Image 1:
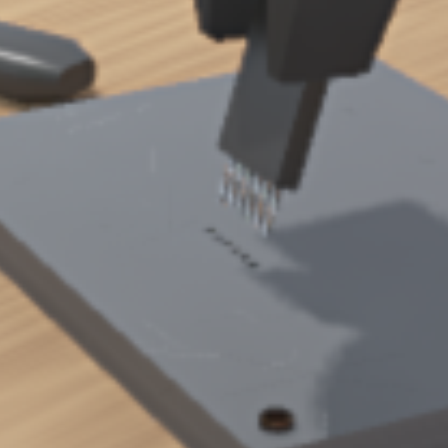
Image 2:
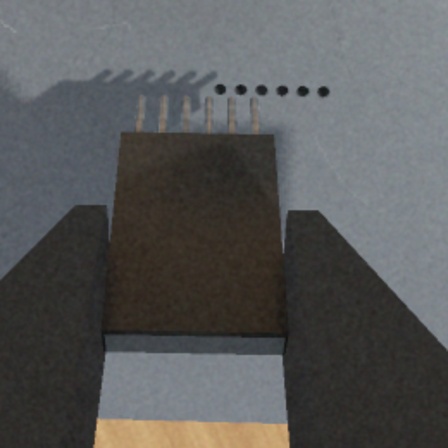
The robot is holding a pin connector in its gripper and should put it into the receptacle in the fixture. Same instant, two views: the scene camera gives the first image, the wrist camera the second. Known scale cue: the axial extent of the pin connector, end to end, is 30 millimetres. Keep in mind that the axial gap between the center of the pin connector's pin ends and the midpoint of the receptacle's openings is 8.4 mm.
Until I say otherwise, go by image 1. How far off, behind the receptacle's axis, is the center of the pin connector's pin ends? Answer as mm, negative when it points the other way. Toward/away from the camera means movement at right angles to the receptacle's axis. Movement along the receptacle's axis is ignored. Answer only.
-9.4
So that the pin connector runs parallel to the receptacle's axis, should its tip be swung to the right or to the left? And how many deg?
16.2 degrees right
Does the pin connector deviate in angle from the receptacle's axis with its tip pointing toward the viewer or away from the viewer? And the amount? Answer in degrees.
9.1 degrees toward
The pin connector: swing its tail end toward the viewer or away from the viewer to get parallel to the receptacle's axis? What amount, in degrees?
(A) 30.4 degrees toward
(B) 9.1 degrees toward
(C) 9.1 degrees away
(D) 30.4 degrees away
B
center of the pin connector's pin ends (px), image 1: (242, 217)
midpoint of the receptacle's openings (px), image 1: (231, 247)
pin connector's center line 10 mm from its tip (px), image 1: (263, 145)
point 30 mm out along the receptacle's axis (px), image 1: (227, 37)
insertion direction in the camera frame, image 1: [0.05, 0.94, 0.34]
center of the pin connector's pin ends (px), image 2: (197, 99)
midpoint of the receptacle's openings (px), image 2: (271, 91)
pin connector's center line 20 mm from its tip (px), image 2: (195, 246)
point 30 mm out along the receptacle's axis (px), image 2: (292, 234)
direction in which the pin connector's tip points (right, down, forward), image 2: [0.01, -0.68, 0.73]
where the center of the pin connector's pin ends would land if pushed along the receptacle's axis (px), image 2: (198, 68)
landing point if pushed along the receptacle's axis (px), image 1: (243, 276)
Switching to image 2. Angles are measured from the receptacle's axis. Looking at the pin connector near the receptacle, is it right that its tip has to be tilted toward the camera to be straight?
No
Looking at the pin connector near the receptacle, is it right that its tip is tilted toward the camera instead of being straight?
Yes
